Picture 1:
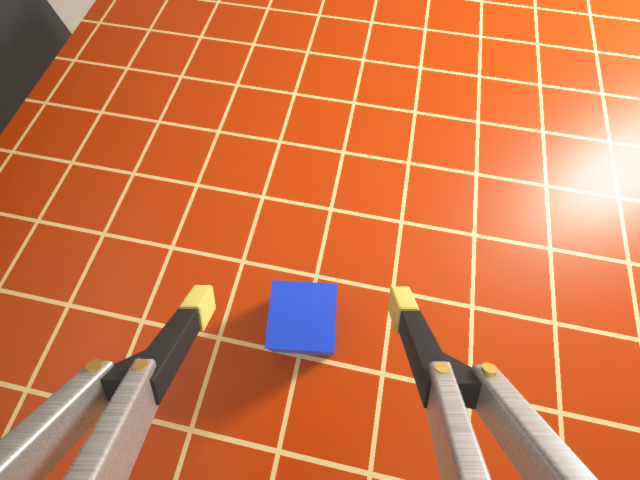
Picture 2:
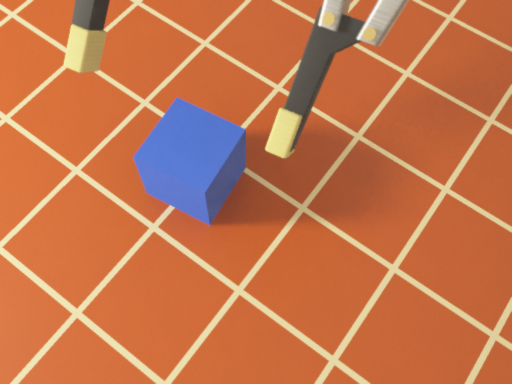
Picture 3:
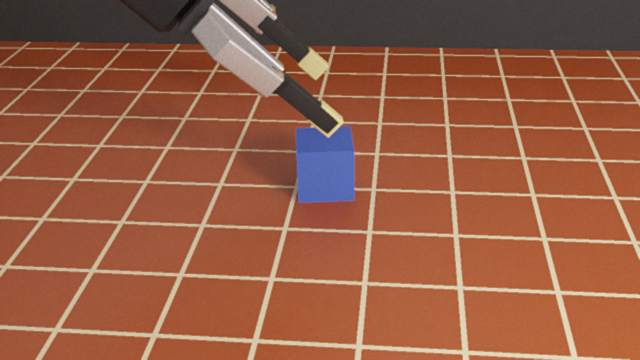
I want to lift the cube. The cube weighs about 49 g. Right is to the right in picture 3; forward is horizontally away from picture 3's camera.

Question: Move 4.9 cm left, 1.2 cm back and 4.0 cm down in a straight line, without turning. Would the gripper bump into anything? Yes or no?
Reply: No
